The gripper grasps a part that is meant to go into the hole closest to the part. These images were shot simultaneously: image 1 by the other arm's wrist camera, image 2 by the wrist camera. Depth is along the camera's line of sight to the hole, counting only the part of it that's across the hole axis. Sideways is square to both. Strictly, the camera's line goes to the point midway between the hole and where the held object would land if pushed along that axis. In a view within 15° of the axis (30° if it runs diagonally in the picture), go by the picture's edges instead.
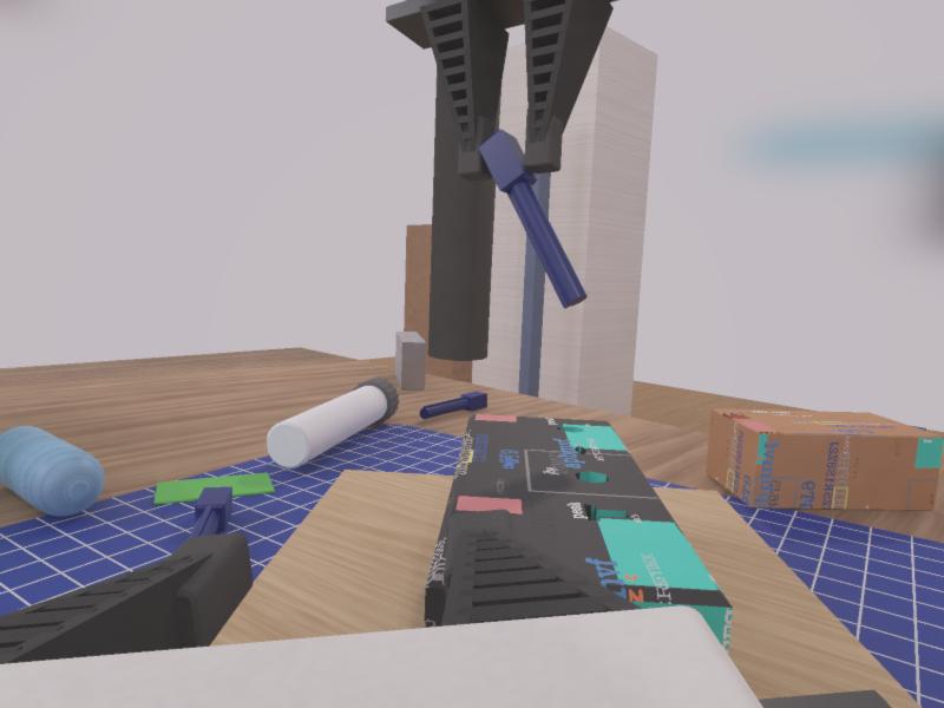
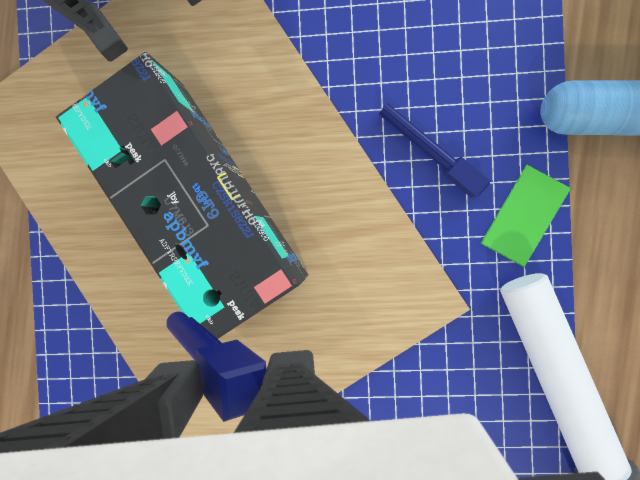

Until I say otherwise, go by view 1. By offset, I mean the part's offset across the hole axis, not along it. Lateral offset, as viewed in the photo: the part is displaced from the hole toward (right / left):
Left
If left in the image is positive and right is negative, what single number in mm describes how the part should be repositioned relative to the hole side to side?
-1.1 mm
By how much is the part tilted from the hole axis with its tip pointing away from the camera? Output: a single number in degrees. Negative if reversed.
-20
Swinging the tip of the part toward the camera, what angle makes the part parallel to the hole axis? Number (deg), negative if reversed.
-20
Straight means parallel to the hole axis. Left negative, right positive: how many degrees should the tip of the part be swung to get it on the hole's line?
-29°
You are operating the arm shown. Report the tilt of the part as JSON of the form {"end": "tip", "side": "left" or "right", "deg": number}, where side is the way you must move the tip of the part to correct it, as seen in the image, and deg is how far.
{"end": "tip", "side": "left", "deg": 29}
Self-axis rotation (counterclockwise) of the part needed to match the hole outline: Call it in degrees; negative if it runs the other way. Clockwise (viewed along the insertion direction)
28
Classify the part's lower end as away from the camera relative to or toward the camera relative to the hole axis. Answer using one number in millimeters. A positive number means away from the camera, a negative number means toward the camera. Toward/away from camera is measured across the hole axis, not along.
2.5
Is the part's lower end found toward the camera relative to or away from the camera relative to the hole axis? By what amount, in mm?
2.5 mm away
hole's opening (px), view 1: [572, 429]
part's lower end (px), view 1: [577, 301]
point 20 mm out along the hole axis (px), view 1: [576, 366]
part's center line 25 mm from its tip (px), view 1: [543, 233]
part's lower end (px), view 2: [177, 322]
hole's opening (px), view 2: [211, 298]
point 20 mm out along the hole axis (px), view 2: [193, 306]
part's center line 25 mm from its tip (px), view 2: [197, 342]
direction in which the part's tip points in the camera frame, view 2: [-0.50, -0.06, 0.86]
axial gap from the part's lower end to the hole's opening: 40.0 mm
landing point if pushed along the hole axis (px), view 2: [216, 302]
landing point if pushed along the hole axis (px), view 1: [569, 427]
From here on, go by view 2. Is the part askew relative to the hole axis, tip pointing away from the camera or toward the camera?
away
